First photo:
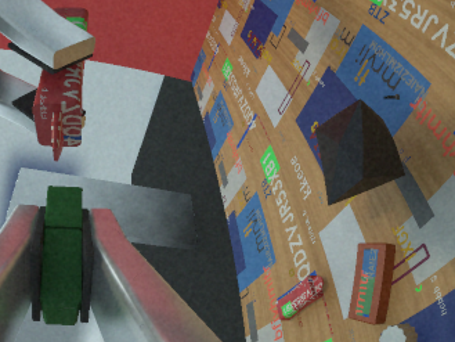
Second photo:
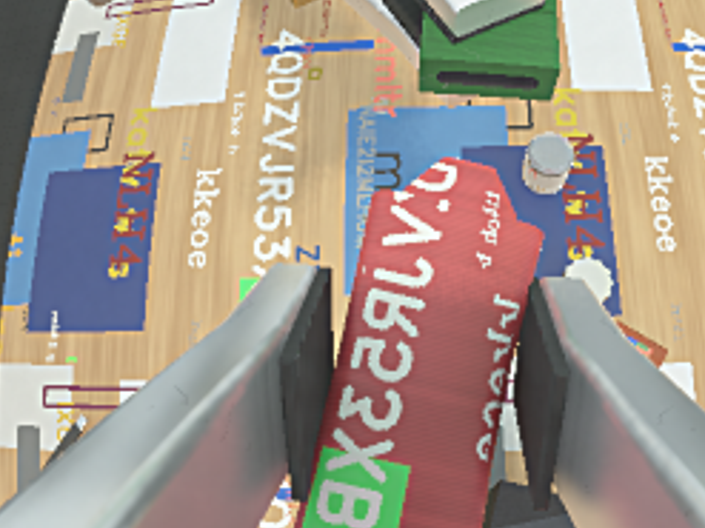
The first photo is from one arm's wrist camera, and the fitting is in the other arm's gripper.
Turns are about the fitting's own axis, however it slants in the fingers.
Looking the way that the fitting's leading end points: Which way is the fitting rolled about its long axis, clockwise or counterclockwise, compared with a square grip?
Clockwise

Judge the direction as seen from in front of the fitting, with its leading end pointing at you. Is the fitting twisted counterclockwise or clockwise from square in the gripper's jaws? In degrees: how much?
Counterclockwise, 4°

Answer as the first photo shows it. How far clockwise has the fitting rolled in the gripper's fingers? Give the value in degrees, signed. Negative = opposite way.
-4

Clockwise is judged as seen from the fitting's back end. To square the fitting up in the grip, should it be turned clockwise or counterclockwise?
Counterclockwise
